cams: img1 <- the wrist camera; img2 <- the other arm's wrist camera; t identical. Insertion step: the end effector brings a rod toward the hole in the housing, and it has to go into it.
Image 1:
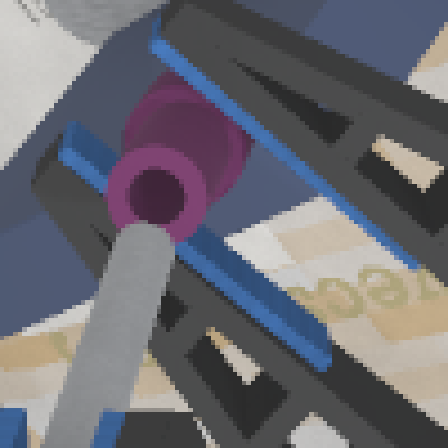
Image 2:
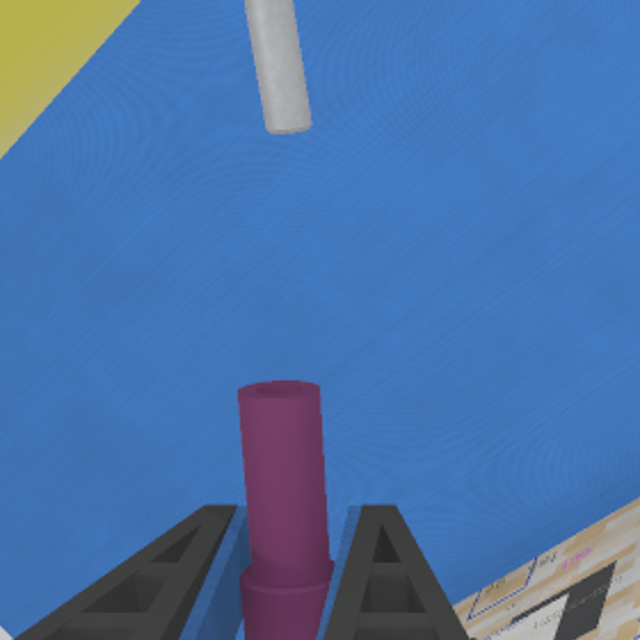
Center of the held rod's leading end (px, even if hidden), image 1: (145,248)
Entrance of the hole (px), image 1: (156,197)
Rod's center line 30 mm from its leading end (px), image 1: (91,409)
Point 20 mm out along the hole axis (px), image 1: (126,250)
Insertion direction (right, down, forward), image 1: [0.05, -0.37, 0.93]
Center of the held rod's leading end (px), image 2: (289,131)
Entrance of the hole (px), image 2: (279,389)
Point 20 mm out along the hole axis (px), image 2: (266,203)
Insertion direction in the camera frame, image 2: [0.01, 0.93, 0.36]
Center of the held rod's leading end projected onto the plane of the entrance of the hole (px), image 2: (306,390)
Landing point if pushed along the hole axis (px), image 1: (184,175)
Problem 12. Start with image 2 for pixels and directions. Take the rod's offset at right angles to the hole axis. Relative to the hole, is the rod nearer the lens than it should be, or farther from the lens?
Nearer
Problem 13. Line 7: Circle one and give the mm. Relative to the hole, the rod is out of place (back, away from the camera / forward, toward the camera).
Forward, toward the camera, 1 mm
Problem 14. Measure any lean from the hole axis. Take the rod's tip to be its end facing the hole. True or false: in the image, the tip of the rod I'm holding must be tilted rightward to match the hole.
False
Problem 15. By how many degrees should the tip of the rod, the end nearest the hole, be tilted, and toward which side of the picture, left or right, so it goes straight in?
6.1° to the left
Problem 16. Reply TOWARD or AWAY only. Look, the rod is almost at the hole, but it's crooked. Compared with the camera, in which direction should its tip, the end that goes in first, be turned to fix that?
TOWARD
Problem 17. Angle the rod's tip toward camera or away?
toward
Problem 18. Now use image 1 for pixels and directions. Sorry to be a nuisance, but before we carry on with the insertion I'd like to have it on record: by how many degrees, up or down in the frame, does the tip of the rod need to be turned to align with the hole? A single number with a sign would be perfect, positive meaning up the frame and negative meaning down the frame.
-7.2°
